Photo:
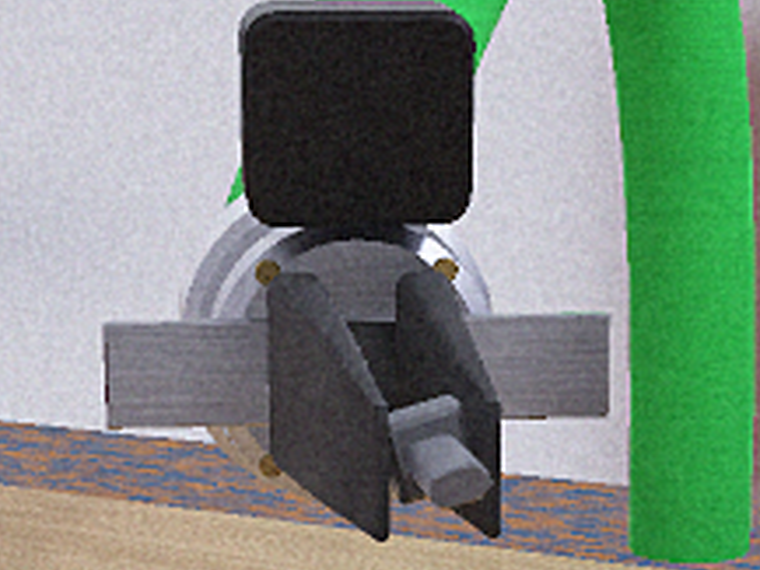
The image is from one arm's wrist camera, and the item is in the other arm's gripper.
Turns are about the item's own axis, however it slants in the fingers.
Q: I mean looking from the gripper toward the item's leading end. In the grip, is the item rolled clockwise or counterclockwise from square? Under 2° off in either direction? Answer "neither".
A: Clockwise

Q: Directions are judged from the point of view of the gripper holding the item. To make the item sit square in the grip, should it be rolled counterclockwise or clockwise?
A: Counterclockwise
